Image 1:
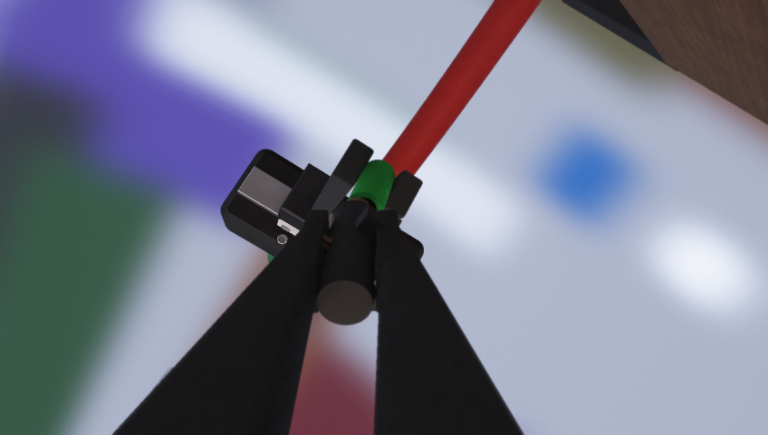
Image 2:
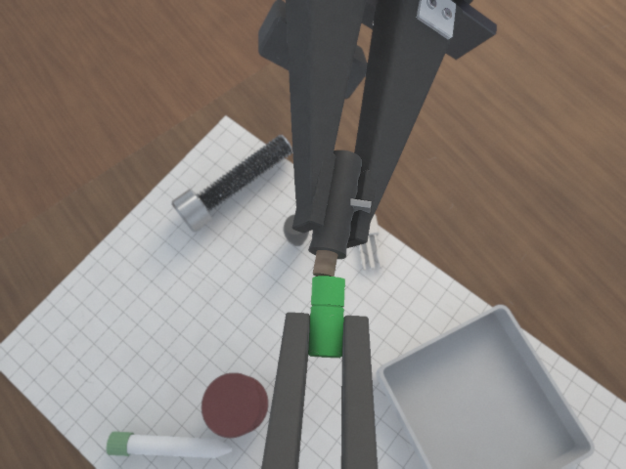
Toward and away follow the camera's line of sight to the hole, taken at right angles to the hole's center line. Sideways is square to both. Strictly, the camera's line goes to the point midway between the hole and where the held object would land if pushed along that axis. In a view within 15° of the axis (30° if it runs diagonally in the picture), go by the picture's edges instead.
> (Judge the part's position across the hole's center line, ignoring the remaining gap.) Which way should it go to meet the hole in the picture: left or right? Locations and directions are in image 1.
Right
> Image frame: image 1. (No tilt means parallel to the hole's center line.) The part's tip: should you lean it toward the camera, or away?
toward
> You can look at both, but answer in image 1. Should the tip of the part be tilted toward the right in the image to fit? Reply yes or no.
yes
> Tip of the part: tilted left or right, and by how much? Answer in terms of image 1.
Left by 8°
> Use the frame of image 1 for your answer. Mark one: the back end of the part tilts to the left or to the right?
right
